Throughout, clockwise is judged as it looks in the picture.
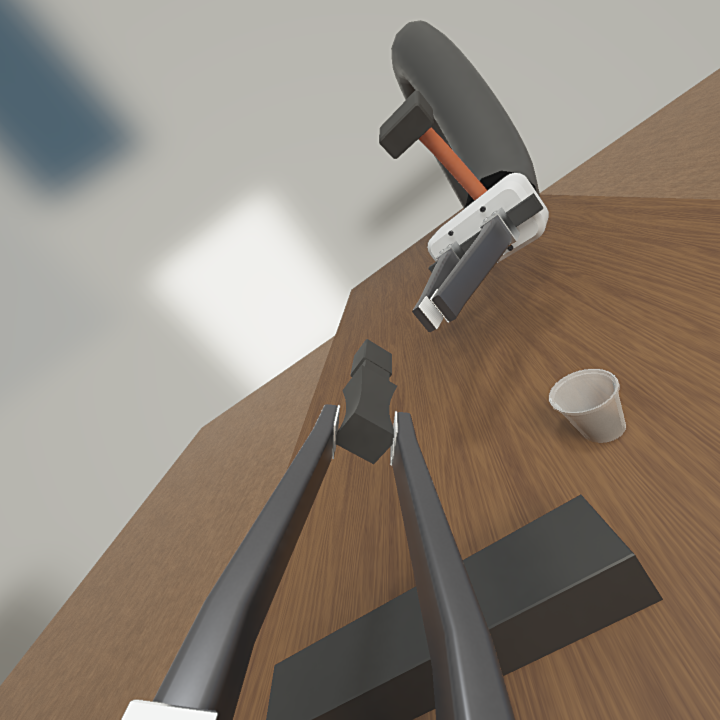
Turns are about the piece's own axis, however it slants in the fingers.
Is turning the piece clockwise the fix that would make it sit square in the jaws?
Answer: No

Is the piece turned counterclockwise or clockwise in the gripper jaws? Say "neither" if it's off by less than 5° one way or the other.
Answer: Clockwise

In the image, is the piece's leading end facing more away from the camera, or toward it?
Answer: Away
